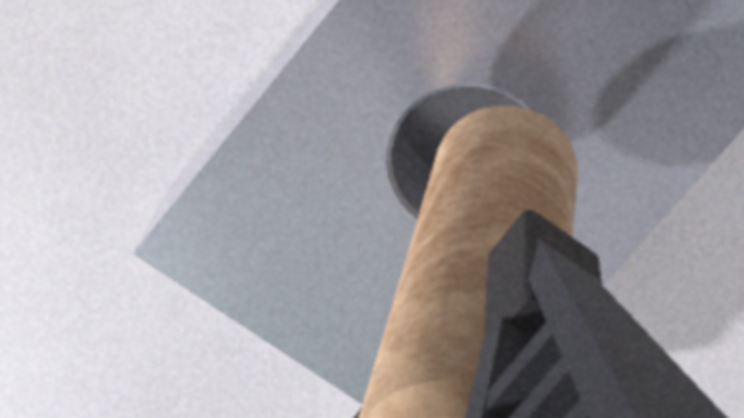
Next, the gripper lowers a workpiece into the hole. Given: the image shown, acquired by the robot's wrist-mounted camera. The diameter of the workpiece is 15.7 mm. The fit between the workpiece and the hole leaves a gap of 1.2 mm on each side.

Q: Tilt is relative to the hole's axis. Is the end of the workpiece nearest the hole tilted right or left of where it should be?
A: right
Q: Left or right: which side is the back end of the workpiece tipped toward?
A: Left
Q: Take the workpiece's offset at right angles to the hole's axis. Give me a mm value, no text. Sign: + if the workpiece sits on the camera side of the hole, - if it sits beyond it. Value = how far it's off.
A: 3.0
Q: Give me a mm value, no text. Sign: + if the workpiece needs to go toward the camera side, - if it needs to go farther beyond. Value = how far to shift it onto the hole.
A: -3.0
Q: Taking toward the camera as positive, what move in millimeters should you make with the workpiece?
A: -3.0 mm
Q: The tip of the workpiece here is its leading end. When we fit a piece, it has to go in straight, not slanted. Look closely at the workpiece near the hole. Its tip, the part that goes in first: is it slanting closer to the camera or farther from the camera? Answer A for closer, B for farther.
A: A
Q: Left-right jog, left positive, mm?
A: 4.5 mm
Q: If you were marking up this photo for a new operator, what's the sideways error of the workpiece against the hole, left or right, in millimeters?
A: Right, 4.5 mm
